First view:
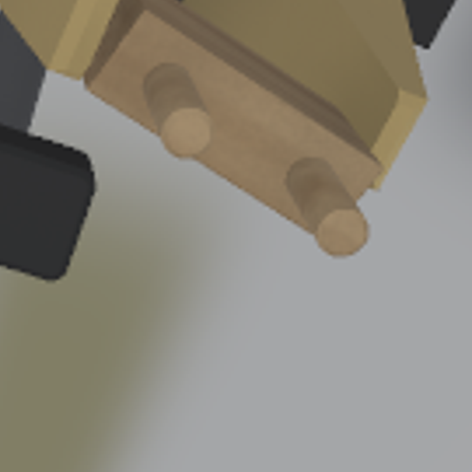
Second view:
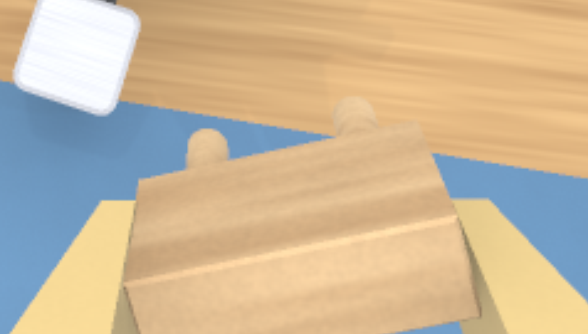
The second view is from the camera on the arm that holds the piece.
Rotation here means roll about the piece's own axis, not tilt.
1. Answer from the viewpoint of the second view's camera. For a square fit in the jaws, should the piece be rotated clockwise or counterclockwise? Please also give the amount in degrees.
Clockwise, 12 degrees
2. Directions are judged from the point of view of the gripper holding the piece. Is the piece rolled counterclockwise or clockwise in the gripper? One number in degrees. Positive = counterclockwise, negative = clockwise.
12
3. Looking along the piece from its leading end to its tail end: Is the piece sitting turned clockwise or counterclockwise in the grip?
Clockwise
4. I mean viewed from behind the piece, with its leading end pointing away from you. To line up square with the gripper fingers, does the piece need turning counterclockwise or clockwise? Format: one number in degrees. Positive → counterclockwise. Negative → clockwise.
-12
